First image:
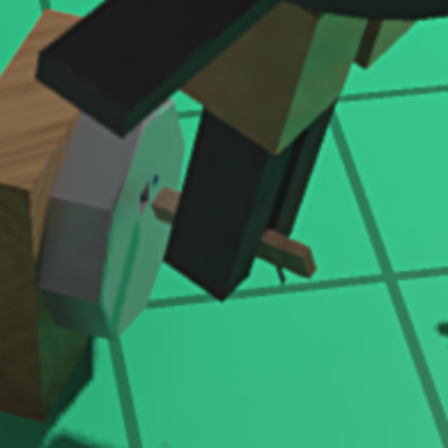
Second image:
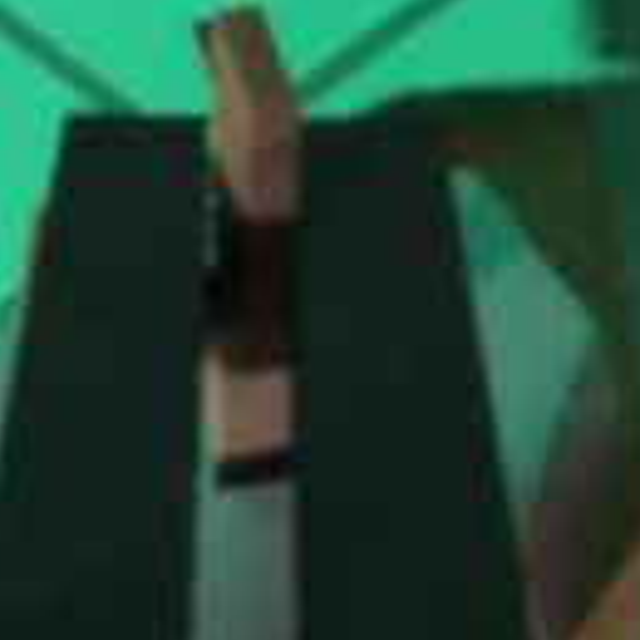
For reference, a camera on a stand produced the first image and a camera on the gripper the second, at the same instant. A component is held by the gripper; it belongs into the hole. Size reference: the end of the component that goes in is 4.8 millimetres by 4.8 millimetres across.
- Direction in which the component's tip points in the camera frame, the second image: [-0.01, 0.72, 0.70]
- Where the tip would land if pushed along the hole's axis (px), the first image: [144, 198]
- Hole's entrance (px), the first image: [144, 197]
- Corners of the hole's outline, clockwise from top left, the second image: [217, 426], [295, 414], [294, 480], [213, 492]
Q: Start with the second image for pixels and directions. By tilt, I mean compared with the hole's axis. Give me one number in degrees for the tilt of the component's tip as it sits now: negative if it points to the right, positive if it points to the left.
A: +14°
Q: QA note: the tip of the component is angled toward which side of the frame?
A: Left
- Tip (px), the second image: [245, 421]
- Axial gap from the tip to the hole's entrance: 3 mm
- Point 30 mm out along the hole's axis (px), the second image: [104, 113]
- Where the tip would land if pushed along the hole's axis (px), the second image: [258, 451]
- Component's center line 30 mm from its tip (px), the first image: [295, 257]
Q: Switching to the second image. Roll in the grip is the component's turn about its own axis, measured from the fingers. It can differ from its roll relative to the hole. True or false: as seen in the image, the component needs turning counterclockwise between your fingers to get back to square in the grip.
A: False
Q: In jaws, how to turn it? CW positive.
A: +16°
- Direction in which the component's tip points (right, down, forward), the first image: [-0.80, -0.36, 0.48]
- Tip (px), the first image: [160, 202]
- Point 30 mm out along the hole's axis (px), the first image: [300, 234]
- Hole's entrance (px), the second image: [255, 453]
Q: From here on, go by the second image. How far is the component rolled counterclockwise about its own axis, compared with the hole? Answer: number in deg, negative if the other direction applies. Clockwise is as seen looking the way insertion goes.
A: 16
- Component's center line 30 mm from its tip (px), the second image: [254, 95]
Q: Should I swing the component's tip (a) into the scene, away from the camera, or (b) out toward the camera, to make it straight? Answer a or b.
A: b
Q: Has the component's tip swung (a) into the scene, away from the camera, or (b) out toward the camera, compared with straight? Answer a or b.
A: a
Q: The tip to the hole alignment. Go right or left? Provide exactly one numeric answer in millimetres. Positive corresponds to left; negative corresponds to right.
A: 0
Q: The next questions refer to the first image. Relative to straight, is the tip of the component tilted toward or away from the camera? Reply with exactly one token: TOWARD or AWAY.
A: AWAY
